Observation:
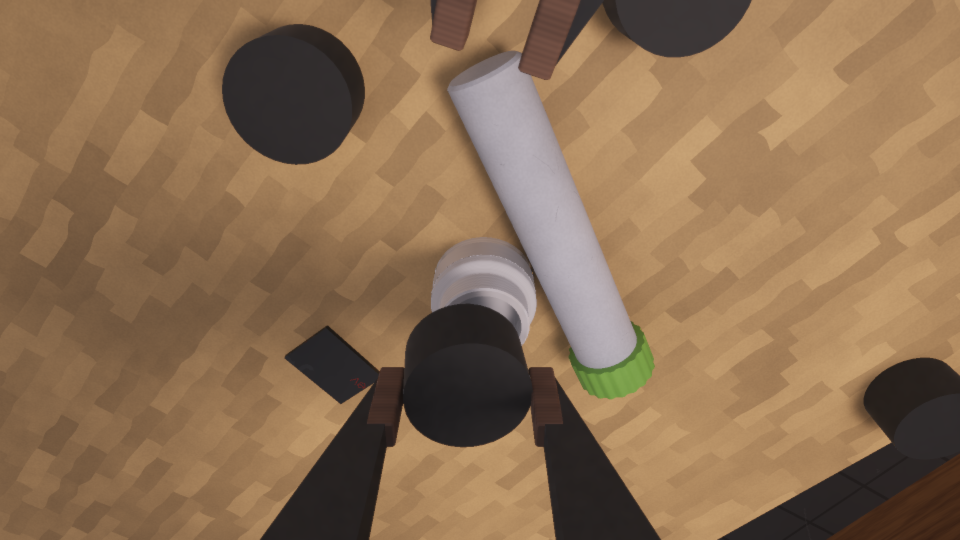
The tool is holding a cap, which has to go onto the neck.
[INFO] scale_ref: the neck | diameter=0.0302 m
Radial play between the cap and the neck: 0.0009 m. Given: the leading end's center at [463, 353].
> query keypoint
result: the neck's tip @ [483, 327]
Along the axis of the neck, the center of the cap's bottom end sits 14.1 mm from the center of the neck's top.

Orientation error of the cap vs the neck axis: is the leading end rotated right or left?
Left
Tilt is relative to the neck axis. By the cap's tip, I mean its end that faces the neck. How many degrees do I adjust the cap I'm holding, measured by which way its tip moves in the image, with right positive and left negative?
5°
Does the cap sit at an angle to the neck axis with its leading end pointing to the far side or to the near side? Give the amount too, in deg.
Far side, 4°
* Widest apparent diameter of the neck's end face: 88 px
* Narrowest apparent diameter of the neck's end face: 71 px
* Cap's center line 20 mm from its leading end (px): [468, 395]
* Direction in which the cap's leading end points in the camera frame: [-0.09, -0.44, 0.89]
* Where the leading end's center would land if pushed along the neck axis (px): [464, 326]
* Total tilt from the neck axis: 7°
